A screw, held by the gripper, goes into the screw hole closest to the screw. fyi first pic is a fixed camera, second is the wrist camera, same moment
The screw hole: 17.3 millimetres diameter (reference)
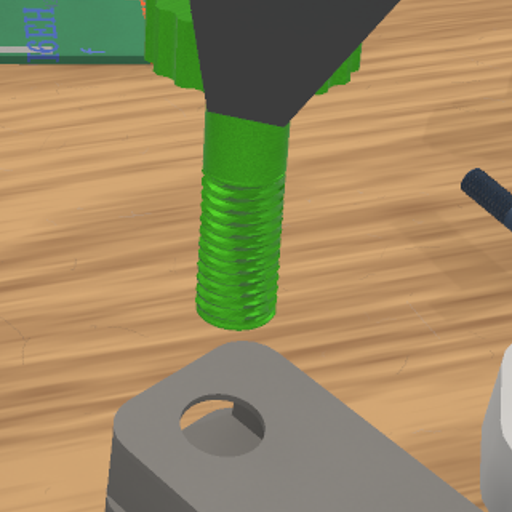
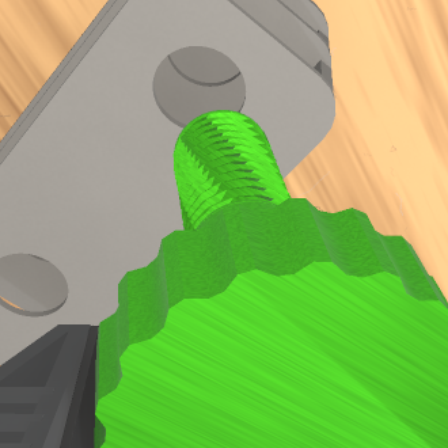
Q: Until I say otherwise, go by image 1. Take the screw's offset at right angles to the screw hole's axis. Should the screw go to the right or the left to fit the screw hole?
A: It should go to the right.

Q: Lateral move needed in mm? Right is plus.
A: 1 mm

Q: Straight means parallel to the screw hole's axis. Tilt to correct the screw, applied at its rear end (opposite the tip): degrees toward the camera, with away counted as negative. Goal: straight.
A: 10°

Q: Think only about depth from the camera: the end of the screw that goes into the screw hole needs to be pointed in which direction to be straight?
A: Away from the camera

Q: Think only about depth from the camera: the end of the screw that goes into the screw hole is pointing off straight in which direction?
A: Toward the camera

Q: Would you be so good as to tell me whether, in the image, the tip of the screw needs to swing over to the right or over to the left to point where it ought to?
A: It needs to swing 5° over to the left.

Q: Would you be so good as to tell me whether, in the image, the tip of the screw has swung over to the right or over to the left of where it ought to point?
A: It has swung 5° over to the right.

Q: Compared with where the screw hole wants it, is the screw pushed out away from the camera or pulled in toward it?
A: Pushed out
